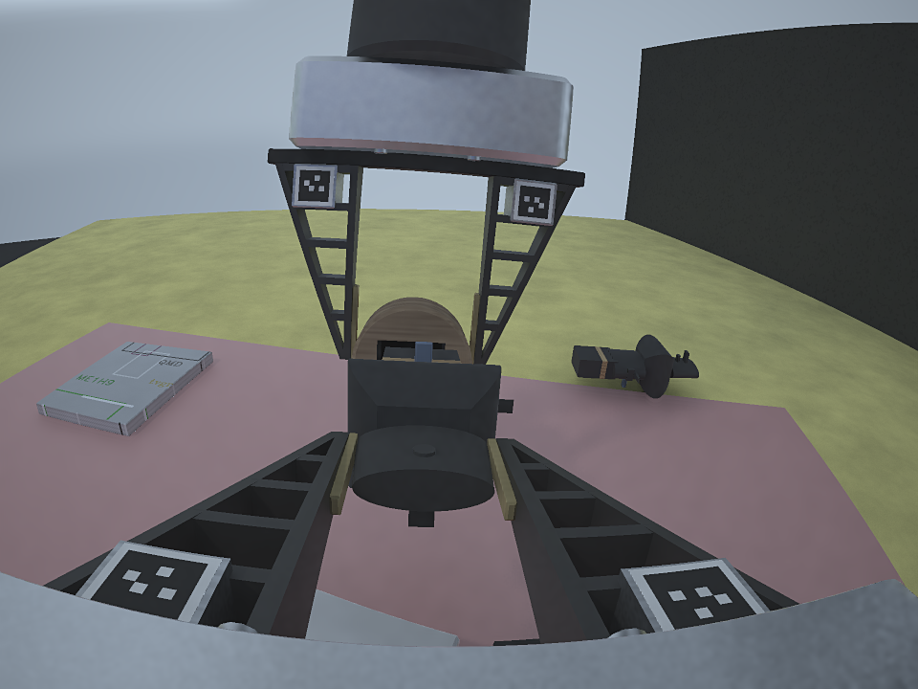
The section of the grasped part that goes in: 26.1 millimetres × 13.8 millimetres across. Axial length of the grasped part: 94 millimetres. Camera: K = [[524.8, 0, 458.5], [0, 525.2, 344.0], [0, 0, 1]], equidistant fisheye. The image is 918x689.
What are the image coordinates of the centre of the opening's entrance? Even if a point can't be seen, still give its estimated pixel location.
(410, 359)
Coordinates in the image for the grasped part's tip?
(420, 365)
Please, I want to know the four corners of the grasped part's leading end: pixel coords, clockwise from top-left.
(387, 347), (454, 350), (452, 384), (386, 381)
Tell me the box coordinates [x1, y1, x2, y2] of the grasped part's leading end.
[386, 347, 454, 384]
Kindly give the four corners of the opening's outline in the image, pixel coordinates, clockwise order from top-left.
(377, 339), (445, 343), (443, 378), (376, 374)
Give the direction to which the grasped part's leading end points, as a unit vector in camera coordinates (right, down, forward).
[-0.08, -0.23, 0.97]
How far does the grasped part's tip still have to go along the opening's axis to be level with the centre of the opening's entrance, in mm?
Unclear from nearly end-on: roughly 0 to 21 mm. A side view would help.
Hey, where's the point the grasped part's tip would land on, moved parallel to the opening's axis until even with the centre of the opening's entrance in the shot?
(420, 359)
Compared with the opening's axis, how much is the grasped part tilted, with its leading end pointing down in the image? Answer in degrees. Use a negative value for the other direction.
0
